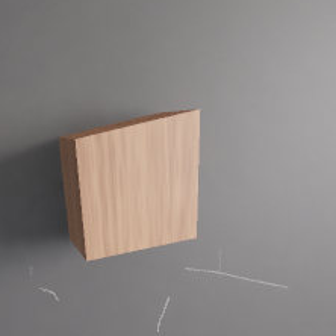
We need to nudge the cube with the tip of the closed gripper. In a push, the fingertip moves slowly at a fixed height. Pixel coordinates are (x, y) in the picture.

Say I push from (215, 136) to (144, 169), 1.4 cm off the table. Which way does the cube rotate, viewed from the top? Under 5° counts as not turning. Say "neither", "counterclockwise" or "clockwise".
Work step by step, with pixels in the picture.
In the picture, it goes mostly left.
The center of mass is at (124, 184). Projected to the push's height, it's at (118, 182).
The push's line passes through the center of mass.
Pushing left, through the center of mass, slides it with almost no turn.
Answer: neither
